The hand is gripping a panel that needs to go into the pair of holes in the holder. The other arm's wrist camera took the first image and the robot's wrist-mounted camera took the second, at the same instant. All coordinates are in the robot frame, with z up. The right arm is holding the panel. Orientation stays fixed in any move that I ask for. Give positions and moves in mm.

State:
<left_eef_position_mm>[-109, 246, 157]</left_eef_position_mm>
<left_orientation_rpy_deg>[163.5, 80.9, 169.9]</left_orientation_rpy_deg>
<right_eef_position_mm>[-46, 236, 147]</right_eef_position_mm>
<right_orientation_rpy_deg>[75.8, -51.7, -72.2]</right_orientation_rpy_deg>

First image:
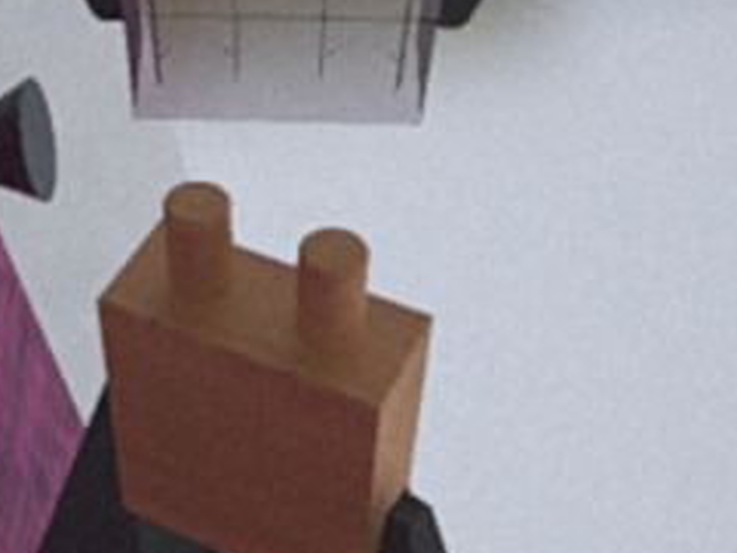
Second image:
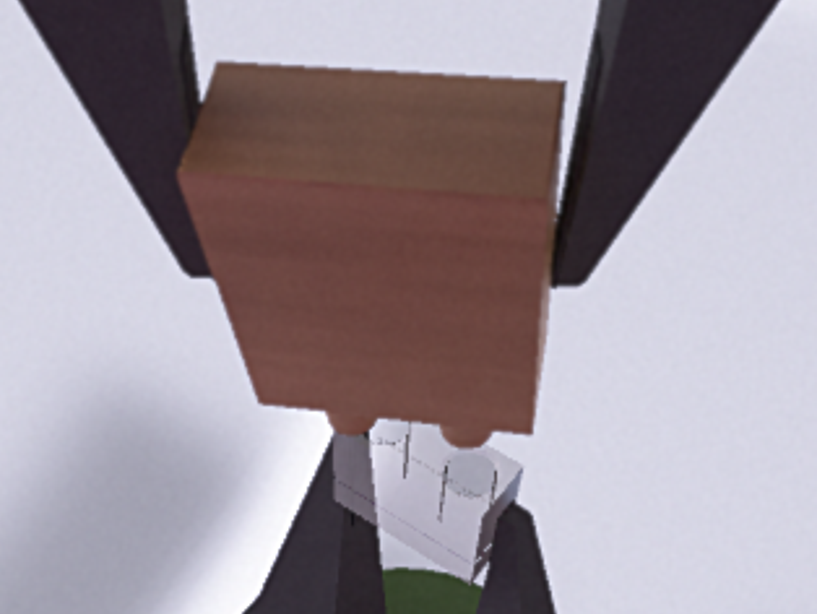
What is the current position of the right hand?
[-46, 236, 147]

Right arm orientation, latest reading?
[75.8, -51.7, -72.2]

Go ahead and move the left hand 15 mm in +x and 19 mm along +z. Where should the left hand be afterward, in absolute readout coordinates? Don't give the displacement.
[-94, 246, 176]
